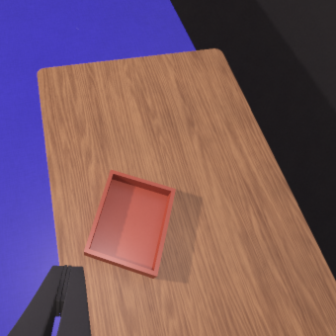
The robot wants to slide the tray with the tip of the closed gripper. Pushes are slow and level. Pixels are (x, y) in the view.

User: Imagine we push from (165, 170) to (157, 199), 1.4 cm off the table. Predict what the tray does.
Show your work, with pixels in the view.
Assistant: In the view, it goes mostly down.
The center of mass is at (130, 222).
The push's line passes right of the center of mass.
Pushing down, right of the center of mass, turns it clockwise.
Answer: It slides, and turns clockwise by about 5° (seen from above).
